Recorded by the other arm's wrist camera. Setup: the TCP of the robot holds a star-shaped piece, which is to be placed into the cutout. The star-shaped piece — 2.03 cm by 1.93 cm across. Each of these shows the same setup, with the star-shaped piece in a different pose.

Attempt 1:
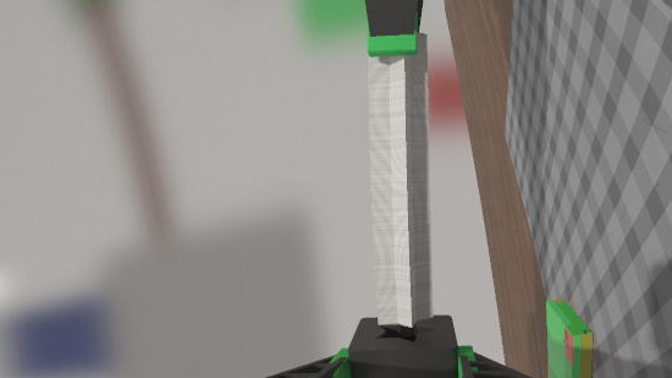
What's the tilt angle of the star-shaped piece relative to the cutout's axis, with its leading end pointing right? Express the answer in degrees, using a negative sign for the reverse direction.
0.0
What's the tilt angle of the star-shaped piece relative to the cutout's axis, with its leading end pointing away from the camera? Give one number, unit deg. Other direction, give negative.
0.0

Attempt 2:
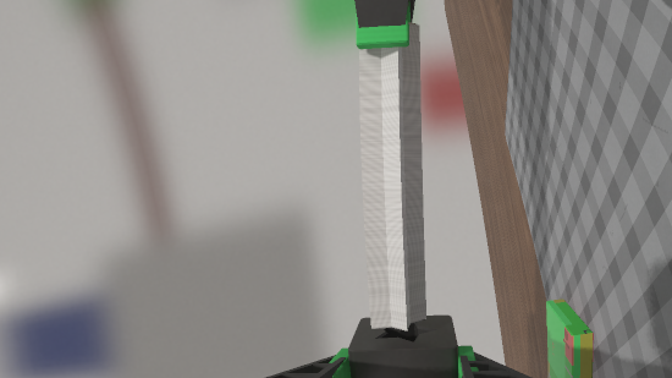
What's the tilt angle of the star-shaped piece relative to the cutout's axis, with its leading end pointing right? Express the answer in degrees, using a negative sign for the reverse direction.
0.2
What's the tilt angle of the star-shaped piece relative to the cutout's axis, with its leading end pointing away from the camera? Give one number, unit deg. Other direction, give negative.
2.0

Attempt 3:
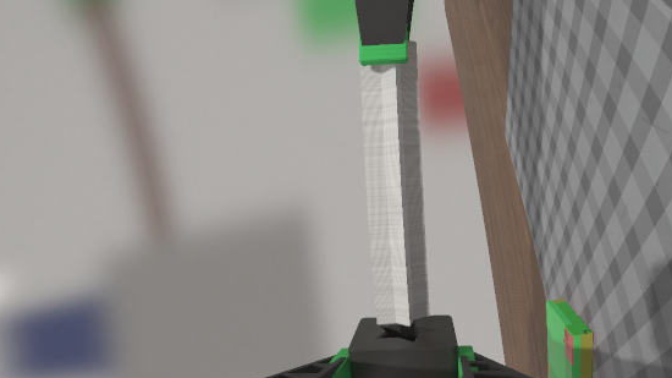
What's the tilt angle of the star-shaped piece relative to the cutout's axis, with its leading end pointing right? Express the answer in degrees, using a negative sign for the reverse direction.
1.5
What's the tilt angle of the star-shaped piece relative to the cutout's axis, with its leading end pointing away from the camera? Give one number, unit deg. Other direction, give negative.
0.2

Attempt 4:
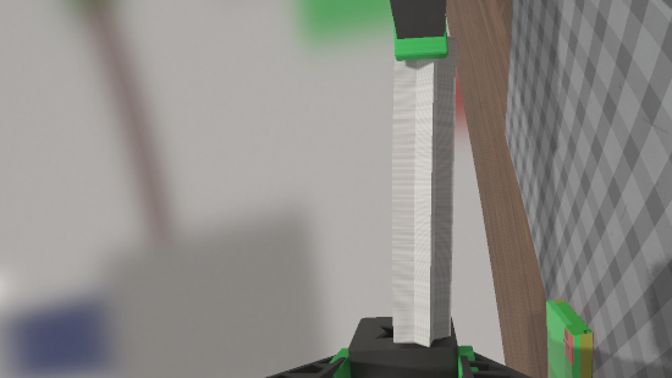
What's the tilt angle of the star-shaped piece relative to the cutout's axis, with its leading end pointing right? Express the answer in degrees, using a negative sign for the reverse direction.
-2.1
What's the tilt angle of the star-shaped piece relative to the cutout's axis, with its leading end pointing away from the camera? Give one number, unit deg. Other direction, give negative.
-0.7

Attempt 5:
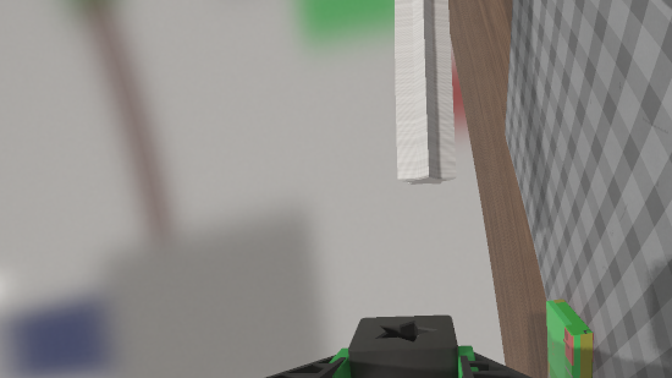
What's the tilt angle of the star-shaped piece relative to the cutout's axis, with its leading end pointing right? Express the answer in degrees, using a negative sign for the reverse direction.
0.5
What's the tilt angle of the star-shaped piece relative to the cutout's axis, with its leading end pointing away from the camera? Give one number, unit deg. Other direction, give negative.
-8.3
